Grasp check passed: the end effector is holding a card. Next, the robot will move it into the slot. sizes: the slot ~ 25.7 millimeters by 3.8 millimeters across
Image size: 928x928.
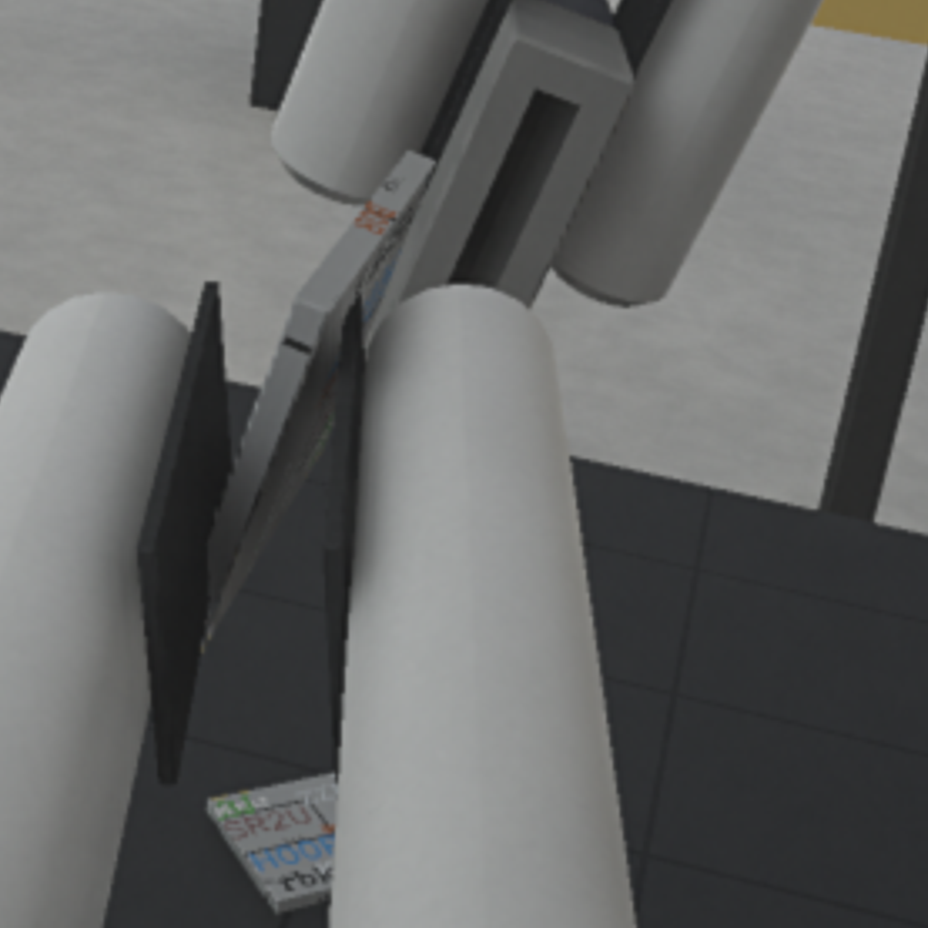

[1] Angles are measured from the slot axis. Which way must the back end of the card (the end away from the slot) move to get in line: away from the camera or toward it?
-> Away from the camera

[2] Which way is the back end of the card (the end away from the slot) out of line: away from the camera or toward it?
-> Toward it

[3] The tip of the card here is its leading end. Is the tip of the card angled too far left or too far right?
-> Too far right

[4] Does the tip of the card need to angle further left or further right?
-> Further left

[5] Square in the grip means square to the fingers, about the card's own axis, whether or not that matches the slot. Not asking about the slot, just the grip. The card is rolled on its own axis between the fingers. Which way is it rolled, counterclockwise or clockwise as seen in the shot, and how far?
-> Clockwise, 22°

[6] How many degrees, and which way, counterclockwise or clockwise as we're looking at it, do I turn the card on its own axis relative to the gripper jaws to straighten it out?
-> 22 degrees counterclockwise

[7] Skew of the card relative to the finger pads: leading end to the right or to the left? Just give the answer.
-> right

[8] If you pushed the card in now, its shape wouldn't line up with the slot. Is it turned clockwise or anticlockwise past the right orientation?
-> It's turned anticlockwise past it.

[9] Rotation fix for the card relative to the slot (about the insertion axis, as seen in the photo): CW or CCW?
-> CW

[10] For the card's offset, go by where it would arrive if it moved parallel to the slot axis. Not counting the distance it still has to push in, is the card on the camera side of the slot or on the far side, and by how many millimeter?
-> On the camera side, 1 mm.

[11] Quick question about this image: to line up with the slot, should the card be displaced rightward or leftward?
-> It should be displaced rightward.

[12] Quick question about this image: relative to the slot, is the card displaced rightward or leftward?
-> It's displaced leftward.

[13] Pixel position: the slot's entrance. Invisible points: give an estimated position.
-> (491, 242)

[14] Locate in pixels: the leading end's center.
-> (365, 302)

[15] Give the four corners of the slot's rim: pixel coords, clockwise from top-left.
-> (535, 88), (580, 105), (450, 386), (407, 370)

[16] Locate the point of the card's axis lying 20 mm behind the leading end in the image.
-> (296, 406)

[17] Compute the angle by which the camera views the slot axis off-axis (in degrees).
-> 22°

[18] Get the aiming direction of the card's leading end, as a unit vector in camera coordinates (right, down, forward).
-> [0.22, -0.33, 0.92]

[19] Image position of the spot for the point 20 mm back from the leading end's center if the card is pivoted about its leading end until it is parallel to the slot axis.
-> (356, 431)

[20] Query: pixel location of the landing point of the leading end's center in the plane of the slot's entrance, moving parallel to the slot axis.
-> (370, 233)

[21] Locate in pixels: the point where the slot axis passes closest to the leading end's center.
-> (497, 312)
